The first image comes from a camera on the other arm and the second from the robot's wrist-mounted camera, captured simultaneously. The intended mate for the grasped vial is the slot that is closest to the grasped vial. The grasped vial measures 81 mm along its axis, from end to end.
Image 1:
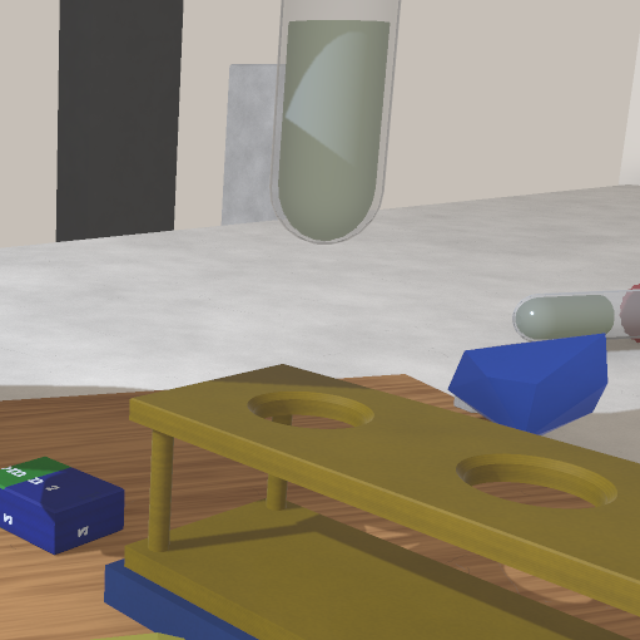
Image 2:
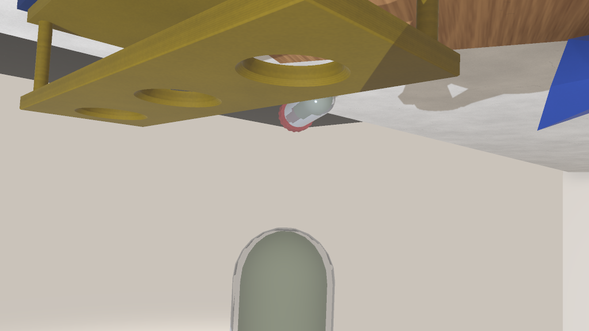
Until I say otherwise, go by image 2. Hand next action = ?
It's lined up and straight, so slide it straight in.
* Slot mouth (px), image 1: (310, 409)
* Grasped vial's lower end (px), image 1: (322, 243)
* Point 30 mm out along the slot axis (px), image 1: (320, 273)
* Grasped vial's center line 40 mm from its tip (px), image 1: (337, 46)
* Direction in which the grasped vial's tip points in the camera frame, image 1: [-0.02, 0.97, 0.24]
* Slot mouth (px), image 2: (292, 72)
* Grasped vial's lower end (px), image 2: (286, 228)
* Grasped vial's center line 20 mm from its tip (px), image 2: (282, 316)
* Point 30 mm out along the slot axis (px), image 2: (287, 199)
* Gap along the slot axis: 0.037 m
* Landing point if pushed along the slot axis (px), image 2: (292, 72)
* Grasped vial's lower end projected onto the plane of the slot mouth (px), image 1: (309, 409)
